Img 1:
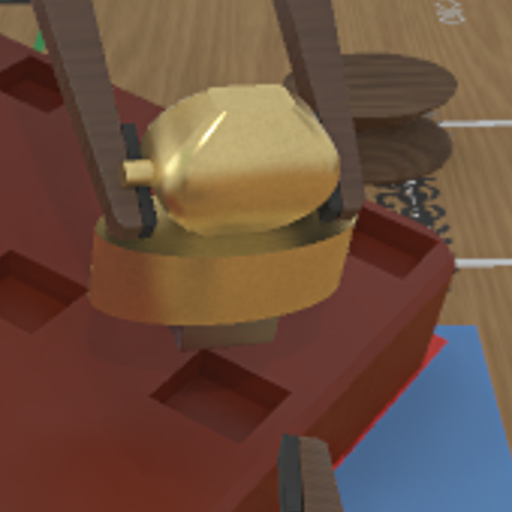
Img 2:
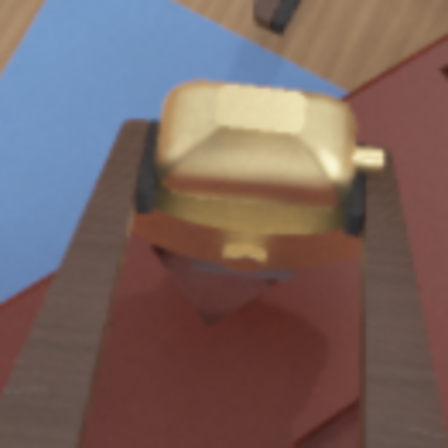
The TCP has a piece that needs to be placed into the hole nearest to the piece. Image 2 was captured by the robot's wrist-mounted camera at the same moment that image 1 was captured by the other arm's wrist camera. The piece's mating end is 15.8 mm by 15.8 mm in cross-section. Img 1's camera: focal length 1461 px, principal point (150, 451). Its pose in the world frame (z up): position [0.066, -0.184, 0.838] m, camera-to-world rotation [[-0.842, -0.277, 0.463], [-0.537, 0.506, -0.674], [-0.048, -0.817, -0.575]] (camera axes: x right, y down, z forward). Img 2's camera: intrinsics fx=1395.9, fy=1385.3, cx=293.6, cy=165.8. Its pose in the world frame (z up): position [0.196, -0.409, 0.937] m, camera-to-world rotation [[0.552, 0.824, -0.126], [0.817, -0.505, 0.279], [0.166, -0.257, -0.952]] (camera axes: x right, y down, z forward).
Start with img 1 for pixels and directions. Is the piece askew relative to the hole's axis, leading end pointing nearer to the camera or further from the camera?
Further

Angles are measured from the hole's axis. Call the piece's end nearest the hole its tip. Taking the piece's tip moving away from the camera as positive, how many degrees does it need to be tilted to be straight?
-2.5°

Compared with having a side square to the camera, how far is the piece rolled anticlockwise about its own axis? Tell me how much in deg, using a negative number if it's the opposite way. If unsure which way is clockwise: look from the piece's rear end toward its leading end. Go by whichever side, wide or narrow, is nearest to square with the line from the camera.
25.1

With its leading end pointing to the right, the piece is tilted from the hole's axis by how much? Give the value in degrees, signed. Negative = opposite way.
1.1

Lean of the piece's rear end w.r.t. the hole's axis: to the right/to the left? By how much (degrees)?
1.1° left
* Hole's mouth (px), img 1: (220, 394)
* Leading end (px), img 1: (210, 317)
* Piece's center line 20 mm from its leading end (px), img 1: (229, 214)
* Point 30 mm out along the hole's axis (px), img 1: (254, 246)
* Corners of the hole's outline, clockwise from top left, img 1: (148, 396), (203, 347), (291, 392), (239, 444)
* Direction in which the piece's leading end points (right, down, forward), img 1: [-0.12, 0.71, 0.70]
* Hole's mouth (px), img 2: (222, 258)
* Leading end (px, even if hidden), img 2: (246, 232)
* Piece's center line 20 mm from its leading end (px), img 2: (253, 176)
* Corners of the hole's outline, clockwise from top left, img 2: (149, 246), (236, 193), (295, 271), (207, 327)
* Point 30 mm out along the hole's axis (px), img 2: (220, 184)
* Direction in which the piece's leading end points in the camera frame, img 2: [-0.08, 0.46, 0.89]
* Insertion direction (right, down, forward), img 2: [-0.04, 0.44, 0.90]
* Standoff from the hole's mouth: 16 mm
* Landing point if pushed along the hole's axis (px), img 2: (246, 268)
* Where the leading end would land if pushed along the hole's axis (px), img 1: (194, 391)

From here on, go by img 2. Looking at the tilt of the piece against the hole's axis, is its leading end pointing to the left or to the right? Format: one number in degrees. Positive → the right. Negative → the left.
-2.3
